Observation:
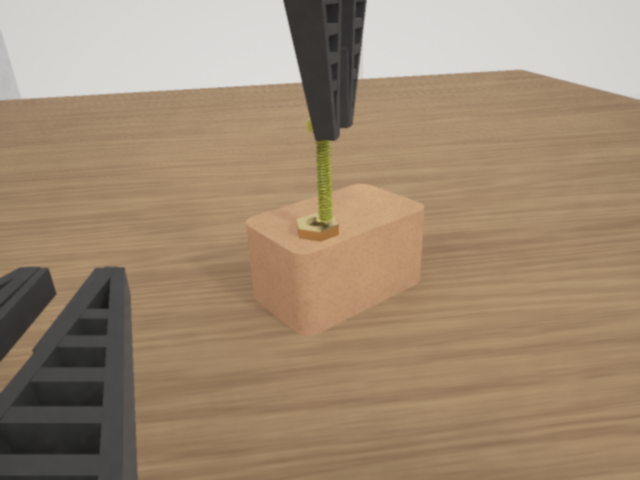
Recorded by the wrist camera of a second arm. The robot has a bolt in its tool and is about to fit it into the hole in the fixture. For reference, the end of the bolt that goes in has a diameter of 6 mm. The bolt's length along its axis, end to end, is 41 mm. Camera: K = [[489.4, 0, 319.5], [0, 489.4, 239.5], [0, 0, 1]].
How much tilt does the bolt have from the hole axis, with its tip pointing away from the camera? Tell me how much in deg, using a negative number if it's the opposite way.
0.3
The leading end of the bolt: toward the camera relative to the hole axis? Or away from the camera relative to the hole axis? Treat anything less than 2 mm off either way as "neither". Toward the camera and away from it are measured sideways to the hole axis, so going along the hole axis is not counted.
neither
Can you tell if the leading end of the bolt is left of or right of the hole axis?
right
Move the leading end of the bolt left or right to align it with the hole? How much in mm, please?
3.4 mm left
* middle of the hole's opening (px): (317, 221)
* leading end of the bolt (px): (325, 219)
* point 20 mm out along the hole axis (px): (315, 174)
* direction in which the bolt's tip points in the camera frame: [0.04, 0.89, 0.45]
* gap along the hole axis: 1.4 mm
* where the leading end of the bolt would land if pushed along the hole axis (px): (325, 222)
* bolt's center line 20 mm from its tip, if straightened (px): (323, 171)
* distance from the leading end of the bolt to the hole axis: 3.6 mm
